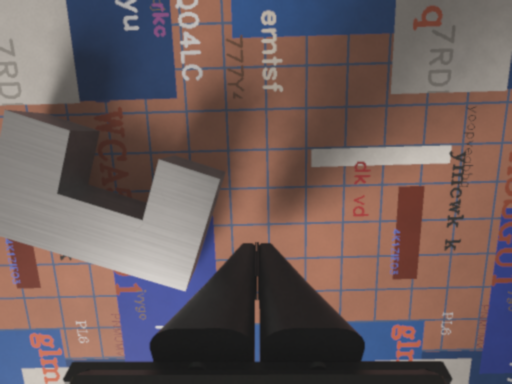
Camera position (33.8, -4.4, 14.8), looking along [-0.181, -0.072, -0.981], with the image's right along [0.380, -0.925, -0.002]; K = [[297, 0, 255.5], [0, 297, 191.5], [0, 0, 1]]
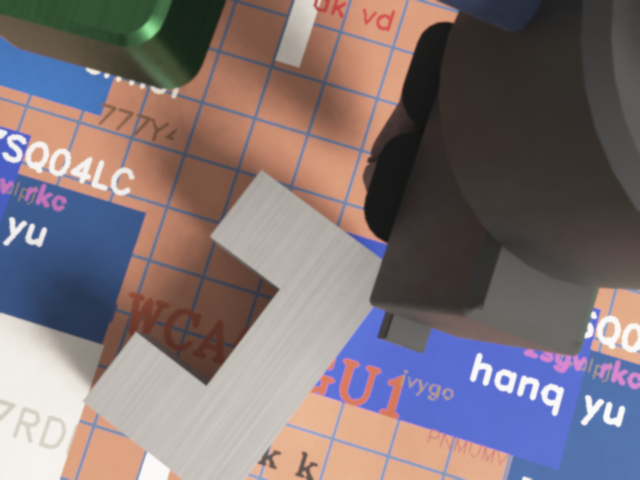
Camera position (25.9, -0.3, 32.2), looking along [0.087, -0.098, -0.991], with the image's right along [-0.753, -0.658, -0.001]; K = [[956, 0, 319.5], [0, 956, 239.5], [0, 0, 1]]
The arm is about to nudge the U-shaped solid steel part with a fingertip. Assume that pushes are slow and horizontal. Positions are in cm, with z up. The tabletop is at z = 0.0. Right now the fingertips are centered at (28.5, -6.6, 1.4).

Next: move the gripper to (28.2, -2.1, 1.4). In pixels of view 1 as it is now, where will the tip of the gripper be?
(165, 225)

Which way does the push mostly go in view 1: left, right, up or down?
left

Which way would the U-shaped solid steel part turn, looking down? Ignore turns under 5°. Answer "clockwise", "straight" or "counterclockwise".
straight

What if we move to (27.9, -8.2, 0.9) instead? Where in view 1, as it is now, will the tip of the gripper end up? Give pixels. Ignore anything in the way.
(281, 270)
